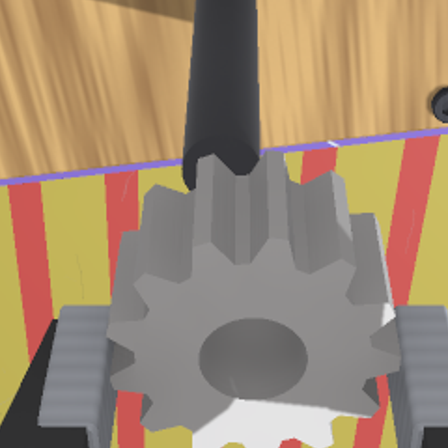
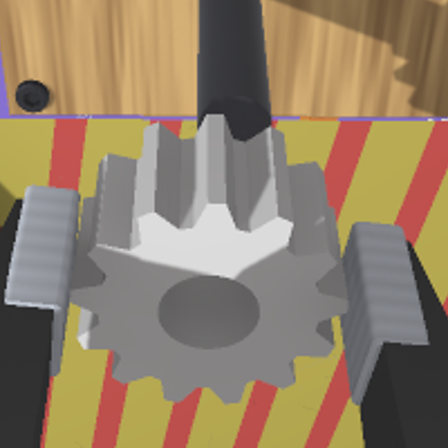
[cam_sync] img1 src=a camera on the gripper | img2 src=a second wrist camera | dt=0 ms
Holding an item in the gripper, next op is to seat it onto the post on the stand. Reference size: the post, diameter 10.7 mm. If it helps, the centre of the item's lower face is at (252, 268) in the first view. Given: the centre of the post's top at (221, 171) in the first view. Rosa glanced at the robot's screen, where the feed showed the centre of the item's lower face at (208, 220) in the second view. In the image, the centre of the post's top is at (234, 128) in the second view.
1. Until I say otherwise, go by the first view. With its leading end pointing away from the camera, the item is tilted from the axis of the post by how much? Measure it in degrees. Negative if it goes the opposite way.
0
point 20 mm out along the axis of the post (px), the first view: (218, 258)
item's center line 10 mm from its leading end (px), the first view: (252, 320)
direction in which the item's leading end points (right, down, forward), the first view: [0.00, -0.68, 0.73]
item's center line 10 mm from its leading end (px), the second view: (208, 273)
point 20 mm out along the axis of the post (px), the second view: (238, 216)
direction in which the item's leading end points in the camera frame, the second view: [0.00, -0.68, 0.73]
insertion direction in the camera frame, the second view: [0.00, -0.68, 0.73]
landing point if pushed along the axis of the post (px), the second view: (207, 124)
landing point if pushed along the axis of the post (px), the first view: (251, 172)
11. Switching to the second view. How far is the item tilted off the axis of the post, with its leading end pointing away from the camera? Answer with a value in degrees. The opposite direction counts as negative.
0
